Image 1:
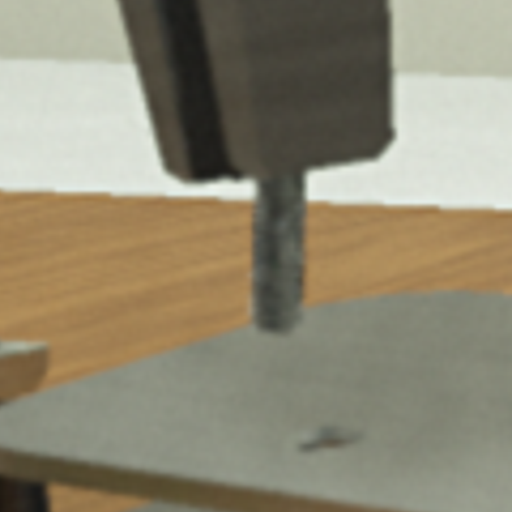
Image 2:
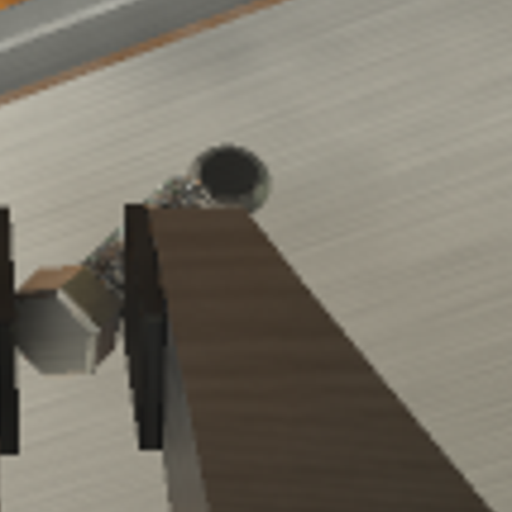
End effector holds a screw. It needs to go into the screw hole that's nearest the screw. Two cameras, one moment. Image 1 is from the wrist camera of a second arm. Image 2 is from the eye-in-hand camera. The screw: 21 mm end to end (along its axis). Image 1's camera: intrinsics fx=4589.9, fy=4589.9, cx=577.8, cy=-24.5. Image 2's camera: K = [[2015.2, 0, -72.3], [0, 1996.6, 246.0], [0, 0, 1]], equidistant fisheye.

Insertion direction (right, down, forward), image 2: [0.18, -0.49, 0.85]

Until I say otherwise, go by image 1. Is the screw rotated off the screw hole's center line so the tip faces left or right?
Left

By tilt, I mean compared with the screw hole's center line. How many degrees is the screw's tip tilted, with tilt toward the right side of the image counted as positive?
-6°
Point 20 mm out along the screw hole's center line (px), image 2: [214, 319]
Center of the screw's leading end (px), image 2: [186, 199]

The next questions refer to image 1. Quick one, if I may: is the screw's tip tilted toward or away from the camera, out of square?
Away

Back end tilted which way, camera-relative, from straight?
Toward the camera.
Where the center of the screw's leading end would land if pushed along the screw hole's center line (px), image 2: [194, 138]
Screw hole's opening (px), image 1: [324, 437]
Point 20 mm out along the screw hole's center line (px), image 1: [297, 175]
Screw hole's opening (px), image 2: [228, 182]
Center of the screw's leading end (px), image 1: [276, 322]

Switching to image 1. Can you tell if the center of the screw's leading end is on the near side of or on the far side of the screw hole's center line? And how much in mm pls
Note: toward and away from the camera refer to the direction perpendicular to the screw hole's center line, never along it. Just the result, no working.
Near side, 3.7 mm

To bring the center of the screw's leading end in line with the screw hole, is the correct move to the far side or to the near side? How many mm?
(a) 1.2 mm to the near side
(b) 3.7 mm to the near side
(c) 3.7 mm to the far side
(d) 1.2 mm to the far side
c
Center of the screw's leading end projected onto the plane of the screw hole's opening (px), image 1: [290, 453]
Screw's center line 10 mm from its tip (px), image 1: [279, 205]

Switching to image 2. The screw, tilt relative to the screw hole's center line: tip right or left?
Right
